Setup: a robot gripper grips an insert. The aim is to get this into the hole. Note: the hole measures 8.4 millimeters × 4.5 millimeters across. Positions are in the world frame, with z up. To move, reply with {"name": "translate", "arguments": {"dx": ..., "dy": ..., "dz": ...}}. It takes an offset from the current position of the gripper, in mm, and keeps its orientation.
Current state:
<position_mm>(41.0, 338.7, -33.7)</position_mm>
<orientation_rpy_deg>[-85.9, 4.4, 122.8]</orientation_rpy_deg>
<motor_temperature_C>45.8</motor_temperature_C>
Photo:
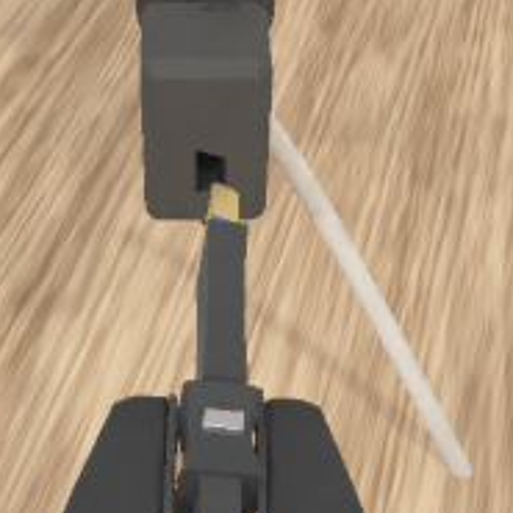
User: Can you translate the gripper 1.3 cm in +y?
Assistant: {"name": "translate", "arguments": {"dx": 0.0, "dy": 13.0, "dz": 0.0}}
